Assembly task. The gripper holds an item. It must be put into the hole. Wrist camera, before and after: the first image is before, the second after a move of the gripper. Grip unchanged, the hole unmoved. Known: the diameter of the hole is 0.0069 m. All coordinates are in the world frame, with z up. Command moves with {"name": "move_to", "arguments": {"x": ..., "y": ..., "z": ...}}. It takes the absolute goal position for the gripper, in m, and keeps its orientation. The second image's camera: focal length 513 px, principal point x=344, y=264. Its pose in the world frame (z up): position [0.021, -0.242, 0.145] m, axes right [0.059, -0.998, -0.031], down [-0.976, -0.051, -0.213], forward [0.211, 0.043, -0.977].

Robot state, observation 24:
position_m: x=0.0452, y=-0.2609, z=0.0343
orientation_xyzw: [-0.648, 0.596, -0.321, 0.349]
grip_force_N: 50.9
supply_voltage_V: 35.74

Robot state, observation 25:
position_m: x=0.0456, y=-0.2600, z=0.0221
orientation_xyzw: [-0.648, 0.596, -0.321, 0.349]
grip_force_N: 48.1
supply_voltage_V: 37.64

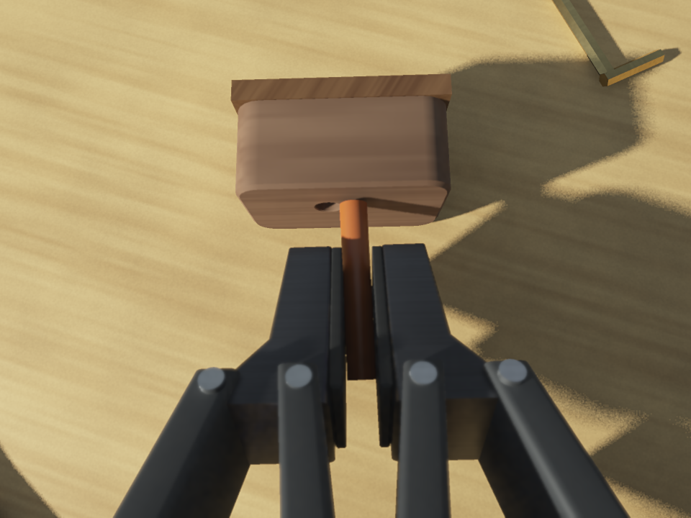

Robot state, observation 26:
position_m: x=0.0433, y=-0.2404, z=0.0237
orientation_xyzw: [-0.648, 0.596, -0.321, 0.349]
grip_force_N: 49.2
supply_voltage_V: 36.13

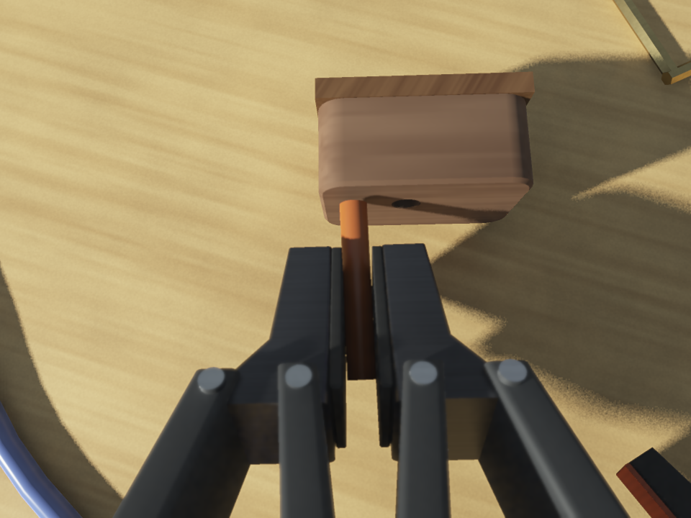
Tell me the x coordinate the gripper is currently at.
0.0433
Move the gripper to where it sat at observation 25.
{"name": "move_to", "arguments": {"x": 0.0456, "y": -0.2600, "z": 0.0221}}
